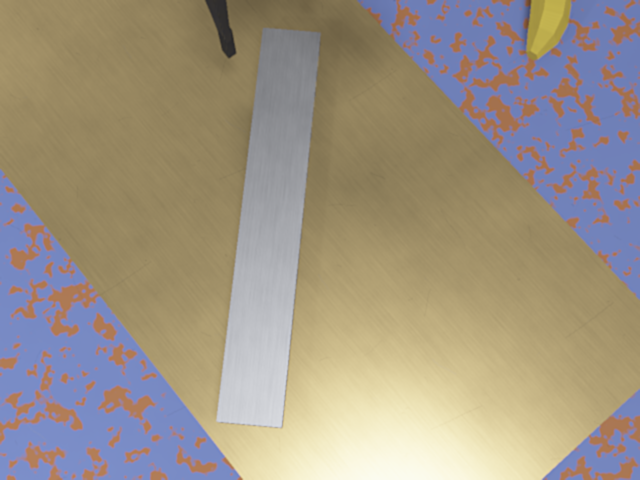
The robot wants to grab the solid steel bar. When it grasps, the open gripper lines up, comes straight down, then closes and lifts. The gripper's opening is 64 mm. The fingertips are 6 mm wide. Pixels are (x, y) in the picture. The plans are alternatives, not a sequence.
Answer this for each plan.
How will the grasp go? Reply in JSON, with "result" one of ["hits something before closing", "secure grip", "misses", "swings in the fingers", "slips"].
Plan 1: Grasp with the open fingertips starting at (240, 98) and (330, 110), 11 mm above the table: {"result": "swings in the fingers"}
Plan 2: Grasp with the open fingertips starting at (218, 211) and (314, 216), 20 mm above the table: {"result": "misses"}
